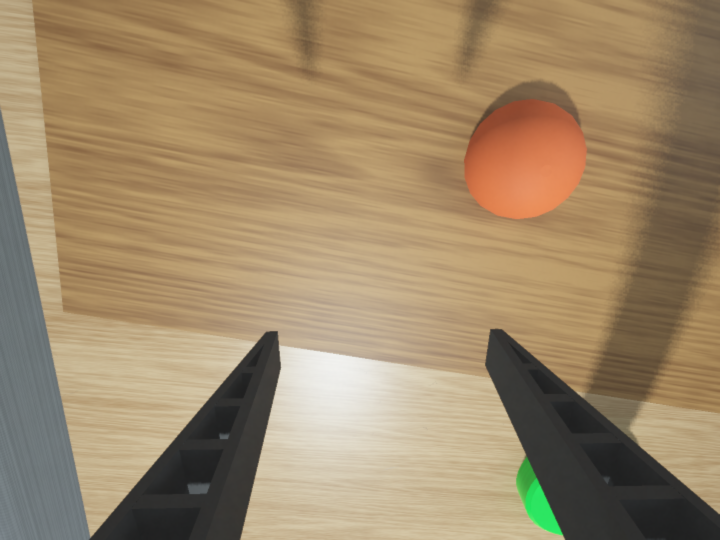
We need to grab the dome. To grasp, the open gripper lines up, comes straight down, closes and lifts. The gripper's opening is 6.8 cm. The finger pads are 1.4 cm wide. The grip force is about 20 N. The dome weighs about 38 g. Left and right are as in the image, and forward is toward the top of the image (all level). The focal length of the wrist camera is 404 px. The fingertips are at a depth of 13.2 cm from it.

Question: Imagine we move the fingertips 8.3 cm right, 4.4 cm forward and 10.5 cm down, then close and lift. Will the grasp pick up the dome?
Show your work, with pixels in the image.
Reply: Open fingertips: [464, 161] and [593, 161]
Their height above the table: 0.9 cm
Way in: clear.
The fingers overlap it by 2.2 cm from their tips.
Width at the pads: 5.9 cm
Once gripped, the pads press on it about 20° from head-on.
Weight: about 38 g
Center of mass: [529, 164], 0.1 cm horizontally from the middle of where it's gripped
The pads can hold that.
Answer: Yes
